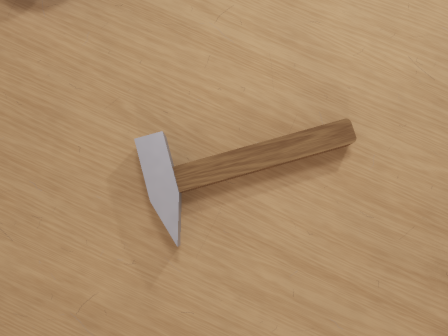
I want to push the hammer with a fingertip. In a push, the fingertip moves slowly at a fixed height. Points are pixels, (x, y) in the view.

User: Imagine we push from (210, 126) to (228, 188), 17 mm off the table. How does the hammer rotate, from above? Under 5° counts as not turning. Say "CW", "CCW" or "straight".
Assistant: CW
